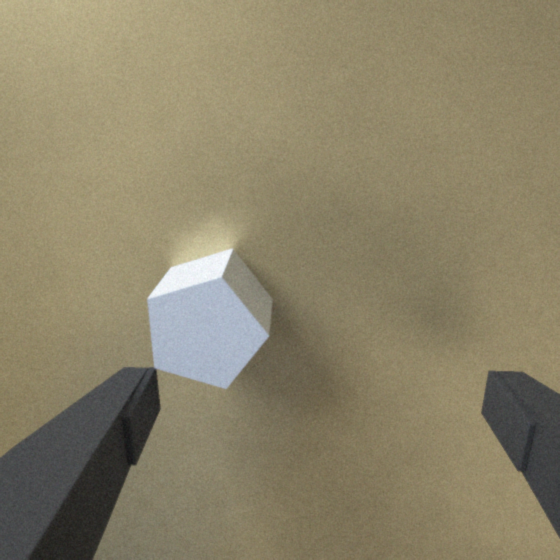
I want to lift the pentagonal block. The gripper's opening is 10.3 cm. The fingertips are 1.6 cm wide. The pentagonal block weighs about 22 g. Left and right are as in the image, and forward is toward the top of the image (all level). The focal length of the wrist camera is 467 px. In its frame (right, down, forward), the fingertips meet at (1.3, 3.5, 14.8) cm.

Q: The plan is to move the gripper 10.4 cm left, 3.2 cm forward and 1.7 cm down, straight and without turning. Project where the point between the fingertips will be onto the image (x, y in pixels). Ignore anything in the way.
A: (8, 273)

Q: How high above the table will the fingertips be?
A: 0.5 cm

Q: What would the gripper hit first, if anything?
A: The pentagonal block

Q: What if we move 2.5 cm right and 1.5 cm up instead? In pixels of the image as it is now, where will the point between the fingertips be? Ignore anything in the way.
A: (409, 419)

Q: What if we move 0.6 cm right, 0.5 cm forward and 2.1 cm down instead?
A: (333, 343)

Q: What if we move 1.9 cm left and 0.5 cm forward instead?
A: (261, 374)

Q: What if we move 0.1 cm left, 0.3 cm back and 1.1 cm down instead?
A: (313, 378)

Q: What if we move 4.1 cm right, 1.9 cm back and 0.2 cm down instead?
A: (442, 437)

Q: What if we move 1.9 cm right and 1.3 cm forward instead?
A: (382, 355)
